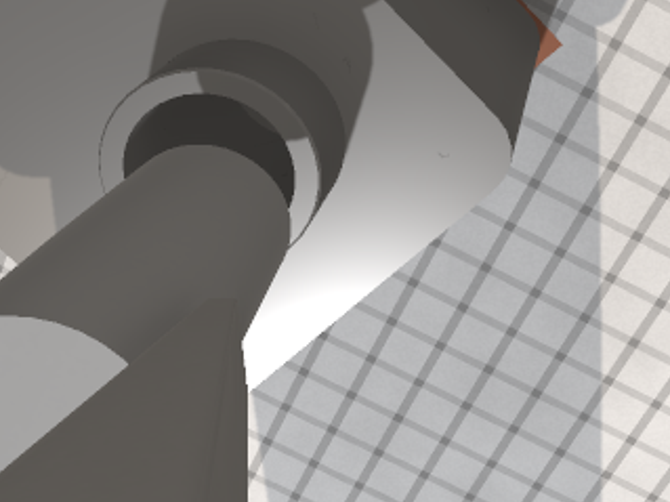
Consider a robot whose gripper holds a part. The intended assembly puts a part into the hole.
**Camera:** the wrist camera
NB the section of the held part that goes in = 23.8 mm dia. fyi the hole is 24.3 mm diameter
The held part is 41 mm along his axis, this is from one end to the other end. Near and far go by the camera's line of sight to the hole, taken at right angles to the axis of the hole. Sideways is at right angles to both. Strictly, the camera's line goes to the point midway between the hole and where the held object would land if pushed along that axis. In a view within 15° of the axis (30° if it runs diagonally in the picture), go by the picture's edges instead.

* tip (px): [206, 222]
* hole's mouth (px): [209, 173]
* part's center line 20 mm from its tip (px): [136, 308]
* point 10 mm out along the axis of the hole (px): [180, 206]
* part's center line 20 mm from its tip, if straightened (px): [136, 308]
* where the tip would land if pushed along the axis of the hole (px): [245, 175]
